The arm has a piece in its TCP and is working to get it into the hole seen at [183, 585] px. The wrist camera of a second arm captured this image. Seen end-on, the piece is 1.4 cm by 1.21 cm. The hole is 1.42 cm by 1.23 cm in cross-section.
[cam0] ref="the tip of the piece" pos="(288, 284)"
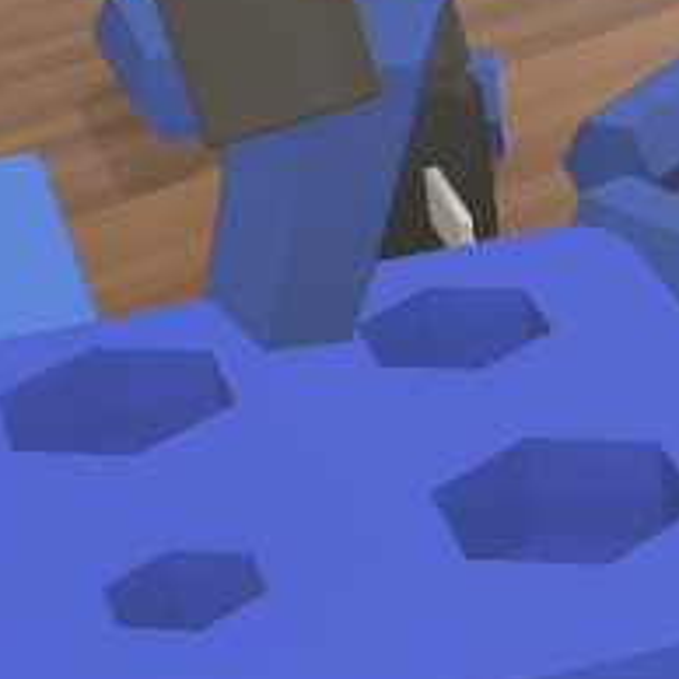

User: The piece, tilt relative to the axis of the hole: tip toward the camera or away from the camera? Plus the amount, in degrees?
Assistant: away, 29.3°
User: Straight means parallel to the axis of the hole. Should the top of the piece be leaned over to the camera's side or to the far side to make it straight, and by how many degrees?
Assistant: To the far side, 29.3 degrees.
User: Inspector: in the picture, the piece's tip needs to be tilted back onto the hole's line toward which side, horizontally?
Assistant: Right
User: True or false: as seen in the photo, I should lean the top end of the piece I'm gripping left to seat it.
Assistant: True
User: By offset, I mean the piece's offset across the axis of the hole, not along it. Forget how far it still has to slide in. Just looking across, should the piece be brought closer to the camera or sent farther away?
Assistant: closer
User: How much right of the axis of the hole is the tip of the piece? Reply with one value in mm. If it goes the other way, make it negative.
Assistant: 12.6
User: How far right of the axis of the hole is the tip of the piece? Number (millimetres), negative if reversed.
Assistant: 12.6
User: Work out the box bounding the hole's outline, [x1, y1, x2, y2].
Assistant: [105, 546, 261, 627]
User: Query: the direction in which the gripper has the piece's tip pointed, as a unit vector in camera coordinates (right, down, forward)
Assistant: [-0.23, 0.47, 0.85]
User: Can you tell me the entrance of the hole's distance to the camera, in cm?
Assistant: 22.0 cm
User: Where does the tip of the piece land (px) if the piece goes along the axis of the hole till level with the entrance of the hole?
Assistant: (330, 553)
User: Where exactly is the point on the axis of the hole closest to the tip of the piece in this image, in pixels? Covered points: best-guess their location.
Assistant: (129, 315)
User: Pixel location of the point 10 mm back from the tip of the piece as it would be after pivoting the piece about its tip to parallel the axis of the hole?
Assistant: (269, 164)
